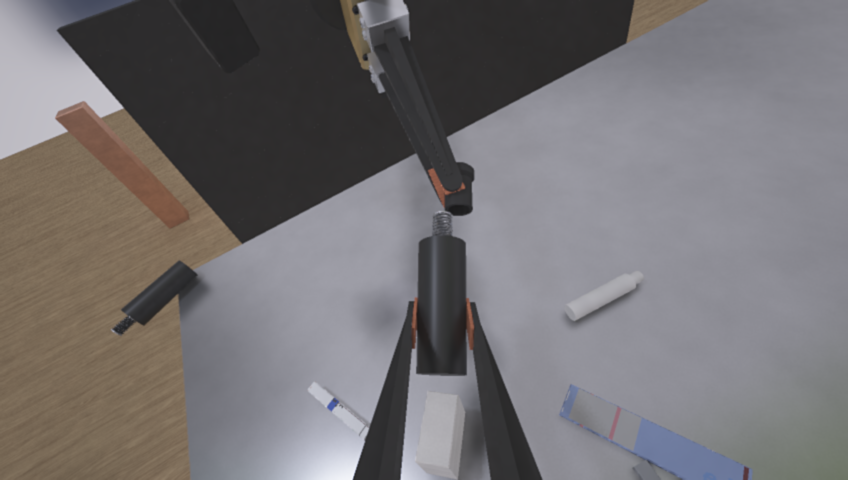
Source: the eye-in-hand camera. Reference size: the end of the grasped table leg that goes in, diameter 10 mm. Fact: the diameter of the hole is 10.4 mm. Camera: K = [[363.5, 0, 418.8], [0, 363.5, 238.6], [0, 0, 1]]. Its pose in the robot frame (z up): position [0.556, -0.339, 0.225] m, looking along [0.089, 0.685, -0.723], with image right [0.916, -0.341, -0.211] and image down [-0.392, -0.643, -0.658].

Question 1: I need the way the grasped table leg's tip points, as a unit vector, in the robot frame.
[0.42, 0.85, 0.32]
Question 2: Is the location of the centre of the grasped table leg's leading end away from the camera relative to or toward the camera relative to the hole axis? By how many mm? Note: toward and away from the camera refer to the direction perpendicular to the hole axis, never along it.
toward, 4.9 mm
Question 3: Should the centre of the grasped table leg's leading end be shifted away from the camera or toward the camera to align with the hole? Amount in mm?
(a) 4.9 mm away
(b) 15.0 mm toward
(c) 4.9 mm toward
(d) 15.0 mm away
a
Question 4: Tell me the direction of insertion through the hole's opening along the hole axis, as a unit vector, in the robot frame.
[0.42, 0.85, 0.32]
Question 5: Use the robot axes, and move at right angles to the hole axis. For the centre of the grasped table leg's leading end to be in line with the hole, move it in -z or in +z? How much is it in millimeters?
-z, 5.7 mm
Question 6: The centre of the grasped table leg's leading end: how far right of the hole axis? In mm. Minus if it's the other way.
-8.0
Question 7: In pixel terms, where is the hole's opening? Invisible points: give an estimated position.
x=458, y=210
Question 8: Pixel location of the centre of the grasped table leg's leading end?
x=442, y=215
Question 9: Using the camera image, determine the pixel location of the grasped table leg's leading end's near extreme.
x=442, y=210
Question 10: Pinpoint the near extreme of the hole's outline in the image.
x=458, y=205
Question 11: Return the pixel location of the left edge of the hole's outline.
x=448, y=210
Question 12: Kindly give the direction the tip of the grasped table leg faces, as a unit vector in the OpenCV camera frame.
[0.03, -0.92, 0.39]
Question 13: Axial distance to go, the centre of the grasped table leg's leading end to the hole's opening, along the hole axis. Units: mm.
5.3 mm
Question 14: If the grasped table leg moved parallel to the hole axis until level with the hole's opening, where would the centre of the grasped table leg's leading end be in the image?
x=442, y=205
